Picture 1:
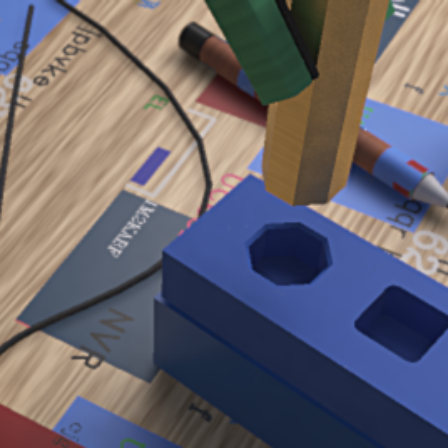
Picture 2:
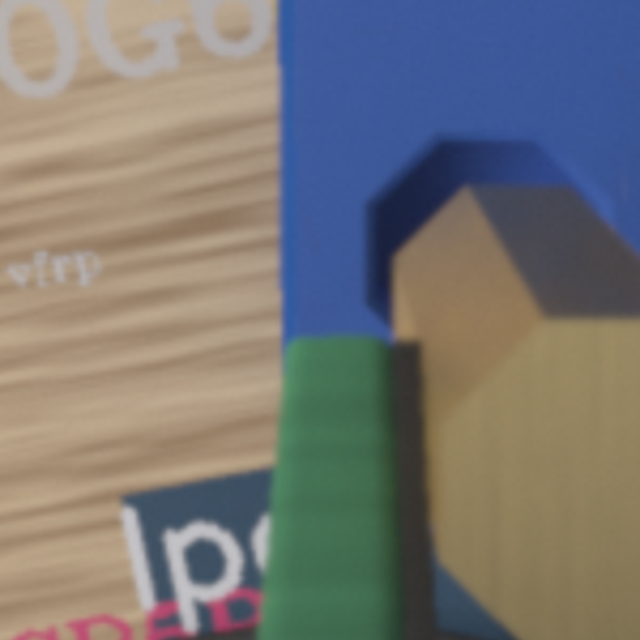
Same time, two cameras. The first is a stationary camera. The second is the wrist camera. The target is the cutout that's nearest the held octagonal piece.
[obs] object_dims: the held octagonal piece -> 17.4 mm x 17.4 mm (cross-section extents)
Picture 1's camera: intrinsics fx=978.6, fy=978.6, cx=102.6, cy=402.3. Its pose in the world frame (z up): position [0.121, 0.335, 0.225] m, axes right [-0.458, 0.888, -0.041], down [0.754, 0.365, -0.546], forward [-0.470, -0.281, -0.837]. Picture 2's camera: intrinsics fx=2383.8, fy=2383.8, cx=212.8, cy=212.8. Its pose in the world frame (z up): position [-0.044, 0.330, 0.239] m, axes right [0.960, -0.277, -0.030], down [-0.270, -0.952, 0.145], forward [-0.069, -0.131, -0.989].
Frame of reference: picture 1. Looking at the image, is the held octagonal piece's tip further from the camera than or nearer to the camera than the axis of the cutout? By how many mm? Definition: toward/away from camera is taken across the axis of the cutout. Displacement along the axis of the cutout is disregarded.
0.1 mm nearer

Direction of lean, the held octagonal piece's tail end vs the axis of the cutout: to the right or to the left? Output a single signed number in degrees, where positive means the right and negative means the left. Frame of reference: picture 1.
0

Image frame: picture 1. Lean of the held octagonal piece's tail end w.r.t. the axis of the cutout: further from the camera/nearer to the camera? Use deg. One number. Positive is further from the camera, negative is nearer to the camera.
0
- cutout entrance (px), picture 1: [288, 253]
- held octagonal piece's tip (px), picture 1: [303, 176]
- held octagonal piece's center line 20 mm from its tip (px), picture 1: [316, 102]
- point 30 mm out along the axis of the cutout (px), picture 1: [305, 158]
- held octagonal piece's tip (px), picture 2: [517, 307]
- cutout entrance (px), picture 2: [487, 253]
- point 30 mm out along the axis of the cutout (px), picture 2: [524, 324]
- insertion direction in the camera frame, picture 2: [0.03, -0.15, 0.99]
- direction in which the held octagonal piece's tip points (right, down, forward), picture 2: [0.03, -0.14, 0.99]
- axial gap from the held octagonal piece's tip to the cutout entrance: 25.2 mm
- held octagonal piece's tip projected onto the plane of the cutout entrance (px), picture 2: [487, 250]
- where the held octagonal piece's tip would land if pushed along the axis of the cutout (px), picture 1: [289, 254]
